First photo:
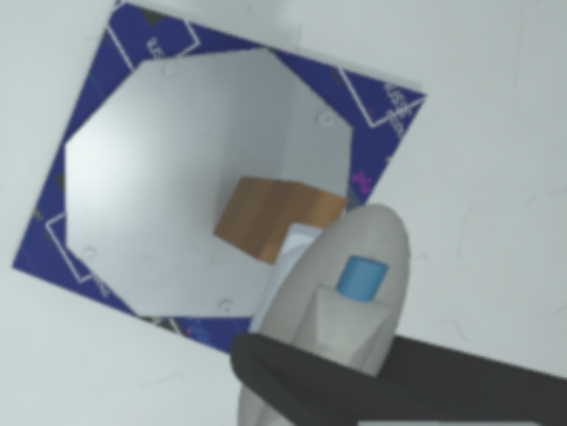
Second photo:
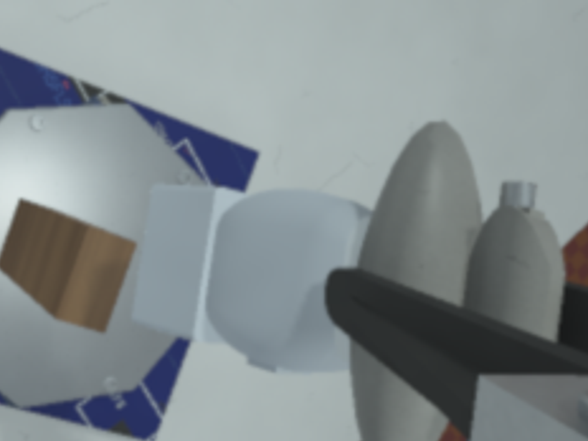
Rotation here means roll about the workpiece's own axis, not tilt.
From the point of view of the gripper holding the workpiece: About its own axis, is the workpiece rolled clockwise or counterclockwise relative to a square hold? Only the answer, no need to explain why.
clockwise

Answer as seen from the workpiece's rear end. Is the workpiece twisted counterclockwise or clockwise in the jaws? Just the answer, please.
clockwise

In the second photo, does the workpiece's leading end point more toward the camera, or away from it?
away

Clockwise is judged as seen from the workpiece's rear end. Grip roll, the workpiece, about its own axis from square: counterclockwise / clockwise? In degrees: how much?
clockwise, 11 degrees
